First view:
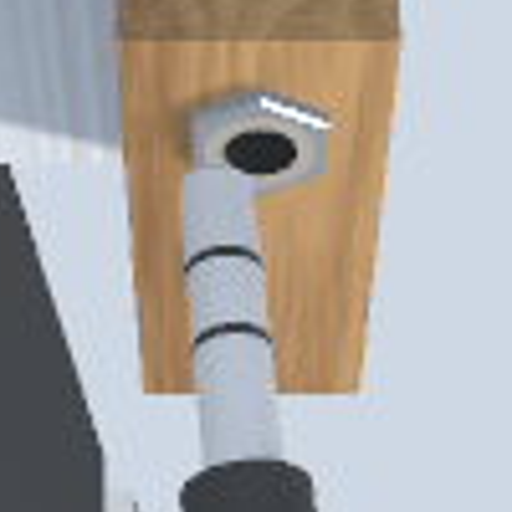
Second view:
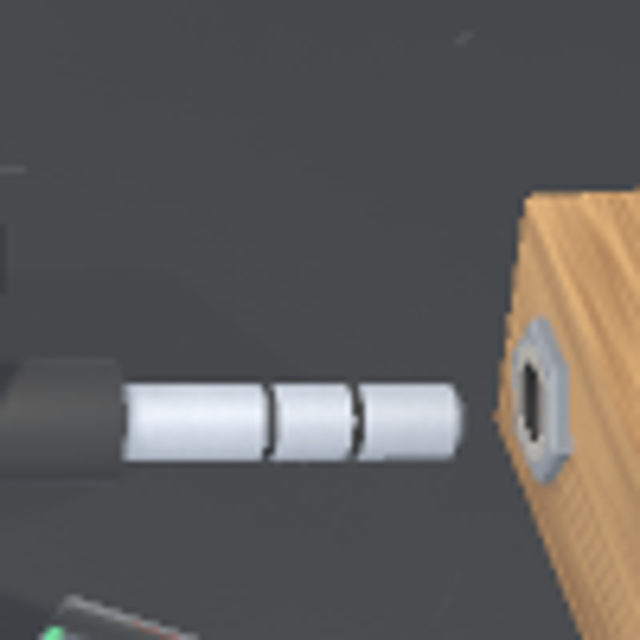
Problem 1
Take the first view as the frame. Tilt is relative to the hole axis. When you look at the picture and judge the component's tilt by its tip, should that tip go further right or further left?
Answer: The tip should go further right.
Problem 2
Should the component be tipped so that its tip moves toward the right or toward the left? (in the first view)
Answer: Its tip should move toward the right.
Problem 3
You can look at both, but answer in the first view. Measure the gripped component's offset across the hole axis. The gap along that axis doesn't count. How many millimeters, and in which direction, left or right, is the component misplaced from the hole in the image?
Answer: 4 mm, left
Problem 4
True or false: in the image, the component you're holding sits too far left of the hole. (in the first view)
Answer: True
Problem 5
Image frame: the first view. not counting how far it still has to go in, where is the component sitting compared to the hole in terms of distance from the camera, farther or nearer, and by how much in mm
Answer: nearer, 3 mm
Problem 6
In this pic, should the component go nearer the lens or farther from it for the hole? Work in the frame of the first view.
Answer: Farther
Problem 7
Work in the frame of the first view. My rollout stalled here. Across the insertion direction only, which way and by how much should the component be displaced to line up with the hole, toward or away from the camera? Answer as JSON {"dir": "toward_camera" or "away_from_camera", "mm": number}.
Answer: {"dir": "away_from_camera", "mm": 3}
